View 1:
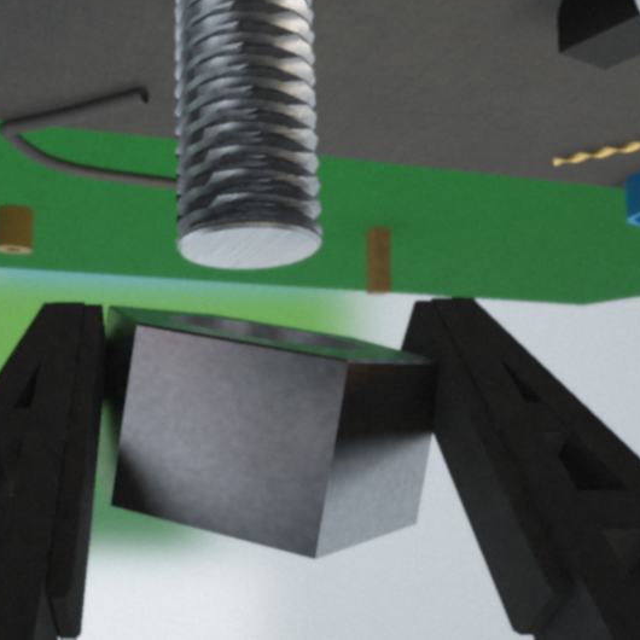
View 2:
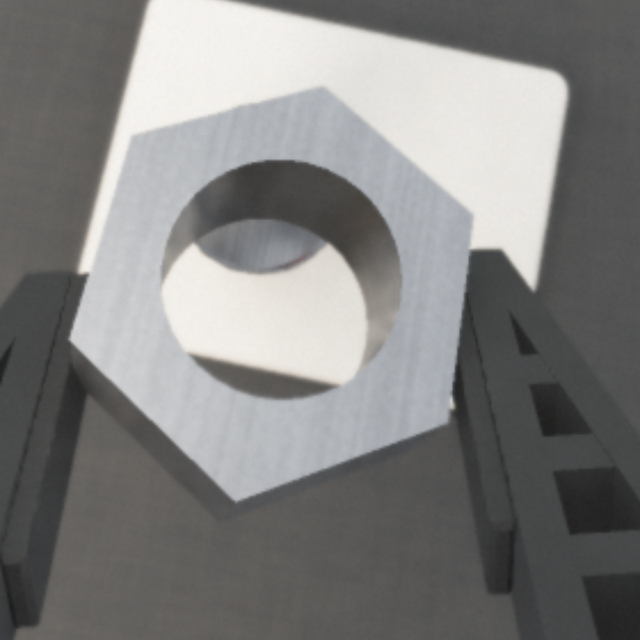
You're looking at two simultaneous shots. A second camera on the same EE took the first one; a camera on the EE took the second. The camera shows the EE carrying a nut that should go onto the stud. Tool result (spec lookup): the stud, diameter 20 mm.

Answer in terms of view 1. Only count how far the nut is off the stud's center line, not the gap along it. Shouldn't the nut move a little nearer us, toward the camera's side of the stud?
No

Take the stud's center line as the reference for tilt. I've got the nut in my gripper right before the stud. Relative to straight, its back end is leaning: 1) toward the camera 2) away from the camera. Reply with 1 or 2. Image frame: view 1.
2

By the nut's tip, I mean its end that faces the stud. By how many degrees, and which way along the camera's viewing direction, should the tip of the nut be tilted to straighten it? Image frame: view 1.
15° away from the camera

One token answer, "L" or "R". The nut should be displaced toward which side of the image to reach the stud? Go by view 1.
L

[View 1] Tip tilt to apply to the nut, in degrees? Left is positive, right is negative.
+10°

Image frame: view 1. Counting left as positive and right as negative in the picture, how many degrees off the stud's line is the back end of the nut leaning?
10°

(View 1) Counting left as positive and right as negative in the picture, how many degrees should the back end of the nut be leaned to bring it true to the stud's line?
-10°
